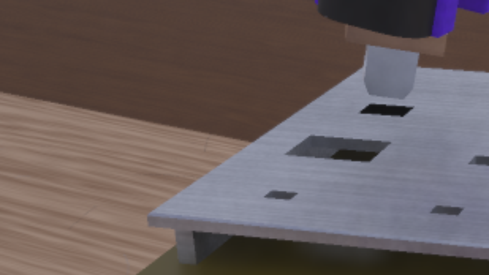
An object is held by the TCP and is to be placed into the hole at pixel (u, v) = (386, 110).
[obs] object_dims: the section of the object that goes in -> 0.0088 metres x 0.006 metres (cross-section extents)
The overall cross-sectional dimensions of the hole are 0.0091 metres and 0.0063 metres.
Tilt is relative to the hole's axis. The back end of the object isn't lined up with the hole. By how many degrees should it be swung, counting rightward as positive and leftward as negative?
-11.7°
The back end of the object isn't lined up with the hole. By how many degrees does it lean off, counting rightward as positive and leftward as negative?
+11.7°
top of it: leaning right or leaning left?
right
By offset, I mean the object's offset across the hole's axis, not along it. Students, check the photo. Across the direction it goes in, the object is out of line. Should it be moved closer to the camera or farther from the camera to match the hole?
Farther
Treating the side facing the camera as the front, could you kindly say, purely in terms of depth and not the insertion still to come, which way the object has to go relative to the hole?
Toward the back
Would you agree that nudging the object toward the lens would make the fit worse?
Yes
